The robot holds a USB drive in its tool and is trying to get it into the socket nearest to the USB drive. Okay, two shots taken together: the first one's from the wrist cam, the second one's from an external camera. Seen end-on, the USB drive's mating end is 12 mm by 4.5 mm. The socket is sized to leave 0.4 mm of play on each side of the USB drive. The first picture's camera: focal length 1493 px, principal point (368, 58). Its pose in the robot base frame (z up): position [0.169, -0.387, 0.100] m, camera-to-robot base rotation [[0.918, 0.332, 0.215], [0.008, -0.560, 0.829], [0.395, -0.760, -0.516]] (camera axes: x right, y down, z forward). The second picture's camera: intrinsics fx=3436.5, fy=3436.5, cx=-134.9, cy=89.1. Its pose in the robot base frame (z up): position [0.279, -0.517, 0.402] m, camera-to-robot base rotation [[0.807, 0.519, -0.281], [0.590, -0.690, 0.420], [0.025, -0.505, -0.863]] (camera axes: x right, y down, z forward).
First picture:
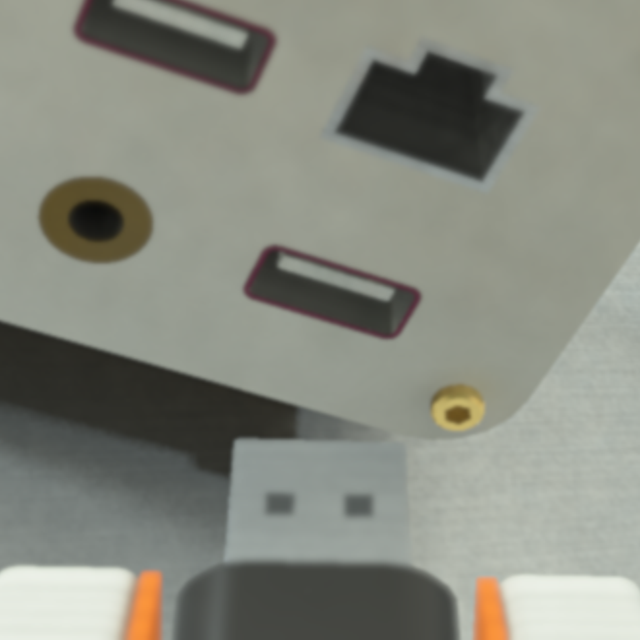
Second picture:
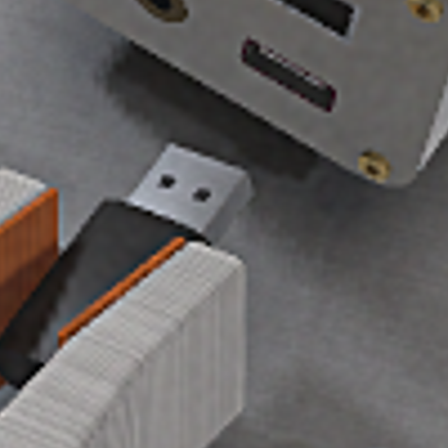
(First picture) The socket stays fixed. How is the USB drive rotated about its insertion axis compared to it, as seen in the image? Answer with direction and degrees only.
counterclockwise 21 degrees
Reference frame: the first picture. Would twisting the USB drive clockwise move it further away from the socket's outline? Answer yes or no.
No
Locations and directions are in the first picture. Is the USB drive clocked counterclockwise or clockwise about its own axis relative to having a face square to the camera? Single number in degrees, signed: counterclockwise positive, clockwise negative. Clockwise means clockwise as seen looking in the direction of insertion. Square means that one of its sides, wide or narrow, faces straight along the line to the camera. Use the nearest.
-1
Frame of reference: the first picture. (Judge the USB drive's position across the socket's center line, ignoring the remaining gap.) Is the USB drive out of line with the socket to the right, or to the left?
left
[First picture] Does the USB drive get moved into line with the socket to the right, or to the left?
right
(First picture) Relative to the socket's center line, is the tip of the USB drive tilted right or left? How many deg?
0°
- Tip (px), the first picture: (319, 460)
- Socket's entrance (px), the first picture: (332, 293)
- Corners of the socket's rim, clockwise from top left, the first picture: (270, 247), (418, 293), (391, 336), (246, 292)
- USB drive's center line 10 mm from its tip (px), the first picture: (317, 580)
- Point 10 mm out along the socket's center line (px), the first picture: (331, 386)
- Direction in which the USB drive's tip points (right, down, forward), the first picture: [-0.01, -0.57, 0.82]
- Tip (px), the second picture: (212, 167)
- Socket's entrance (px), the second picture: (288, 75)
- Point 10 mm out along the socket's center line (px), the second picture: (247, 130)
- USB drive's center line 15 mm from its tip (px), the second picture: (148, 252)
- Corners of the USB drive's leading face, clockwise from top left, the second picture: (169, 141), (248, 170), (255, 193), (176, 164)
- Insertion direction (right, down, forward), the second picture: [0.57, -0.70, 0.43]
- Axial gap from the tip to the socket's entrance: 17.2 mm
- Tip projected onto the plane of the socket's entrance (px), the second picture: (283, 72)
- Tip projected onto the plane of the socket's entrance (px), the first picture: (323, 291)
